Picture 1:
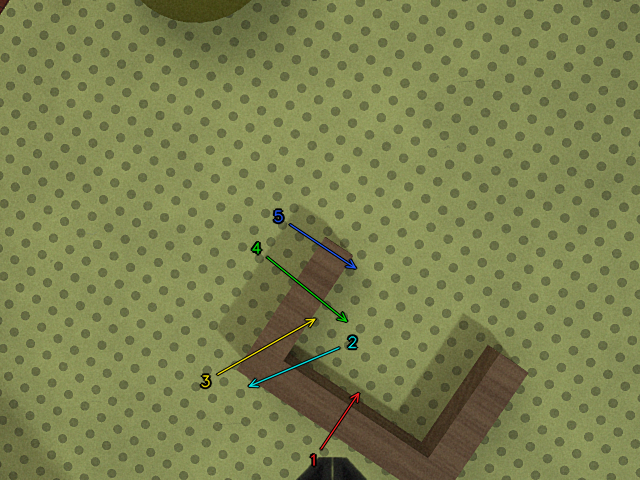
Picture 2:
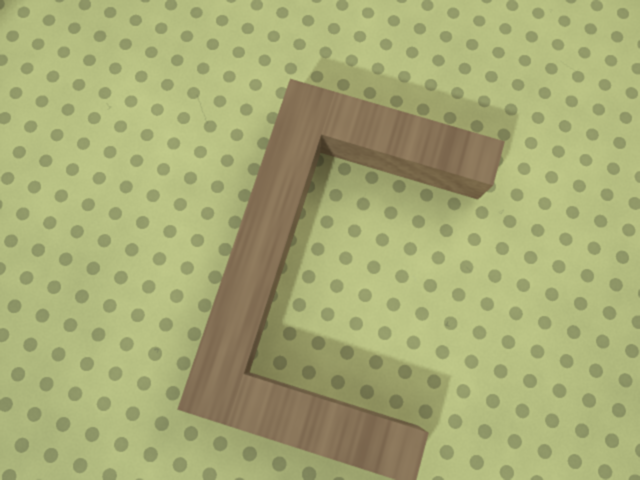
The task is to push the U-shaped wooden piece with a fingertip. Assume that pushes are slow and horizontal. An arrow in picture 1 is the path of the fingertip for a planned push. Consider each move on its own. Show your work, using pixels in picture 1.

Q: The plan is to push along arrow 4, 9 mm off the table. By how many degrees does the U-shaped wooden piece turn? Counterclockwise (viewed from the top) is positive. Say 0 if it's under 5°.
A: Center of mass: (367, 383)
Path: (267, 257) to (346, 321)
Looking along the push, its line passes 22 mm left of the center of mass.
Pushing on the left turns it clockwise.
Answer: -10

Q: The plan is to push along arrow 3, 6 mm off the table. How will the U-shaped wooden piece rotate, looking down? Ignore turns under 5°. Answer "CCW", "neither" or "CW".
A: Center of mass: (367, 383)
Path: (217, 374) to (314, 319)
Looking along the push, its line passes 52 mm left of the center of mass.
Pushing on the left turns it clockwise.
Answer: CW

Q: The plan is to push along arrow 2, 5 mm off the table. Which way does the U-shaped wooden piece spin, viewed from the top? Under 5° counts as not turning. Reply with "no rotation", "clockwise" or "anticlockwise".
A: Center of mass: (367, 383)
Path: (339, 347) to (249, 386)
Looking along the push, its line passes 27 mm right of the center of mass.
Pushing on the right turns it counterclockwise.
Answer: anticlockwise
